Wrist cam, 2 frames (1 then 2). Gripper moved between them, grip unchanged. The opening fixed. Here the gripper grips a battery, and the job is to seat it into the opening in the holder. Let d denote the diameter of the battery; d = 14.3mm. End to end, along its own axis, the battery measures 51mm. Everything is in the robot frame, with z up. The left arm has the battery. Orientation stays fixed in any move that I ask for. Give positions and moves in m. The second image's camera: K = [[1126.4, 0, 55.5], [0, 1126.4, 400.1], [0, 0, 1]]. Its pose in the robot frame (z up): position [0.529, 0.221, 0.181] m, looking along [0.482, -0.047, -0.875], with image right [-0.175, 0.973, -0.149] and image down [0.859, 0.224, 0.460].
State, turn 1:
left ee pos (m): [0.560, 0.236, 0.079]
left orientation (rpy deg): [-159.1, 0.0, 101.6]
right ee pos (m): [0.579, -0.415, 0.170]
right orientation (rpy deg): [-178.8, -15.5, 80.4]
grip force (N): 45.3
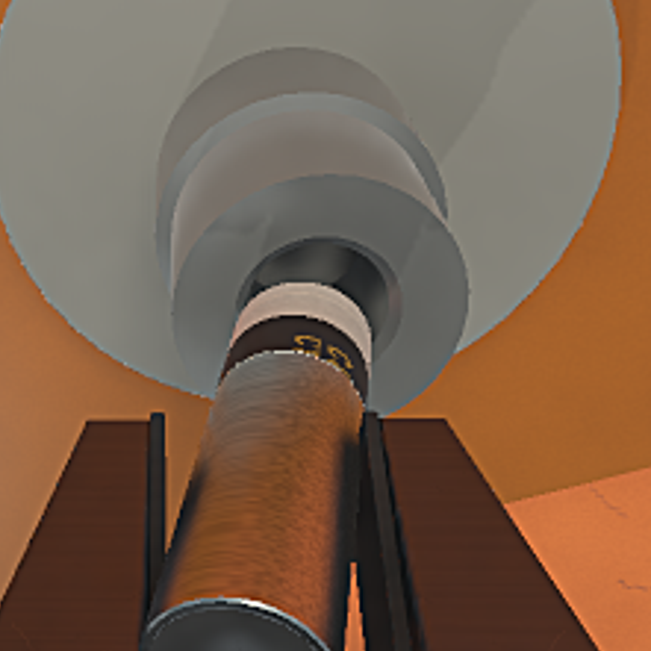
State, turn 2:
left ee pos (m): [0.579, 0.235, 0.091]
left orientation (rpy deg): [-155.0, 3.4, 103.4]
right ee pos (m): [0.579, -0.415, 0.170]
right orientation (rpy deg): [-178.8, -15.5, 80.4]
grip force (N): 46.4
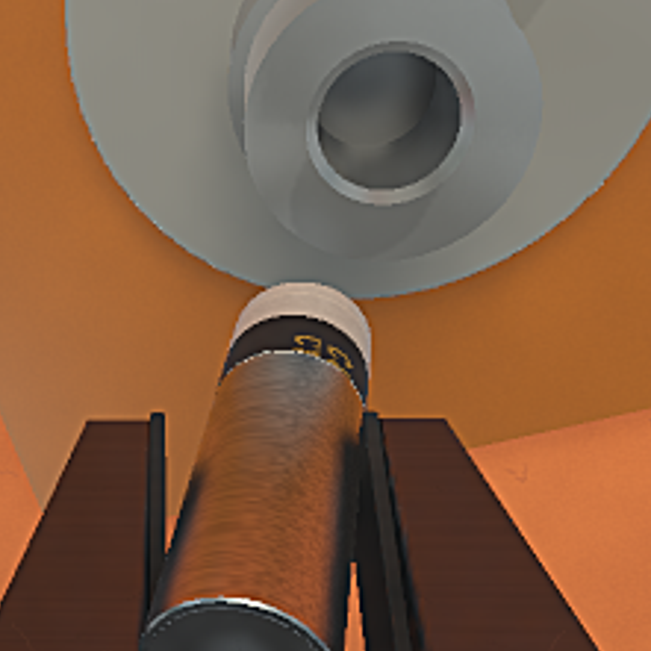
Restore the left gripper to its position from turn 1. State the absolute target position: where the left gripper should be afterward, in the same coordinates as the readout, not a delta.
[0.560, 0.236, 0.079]
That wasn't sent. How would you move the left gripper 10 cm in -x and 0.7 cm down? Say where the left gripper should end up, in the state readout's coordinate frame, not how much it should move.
[0.479, 0.235, 0.084]
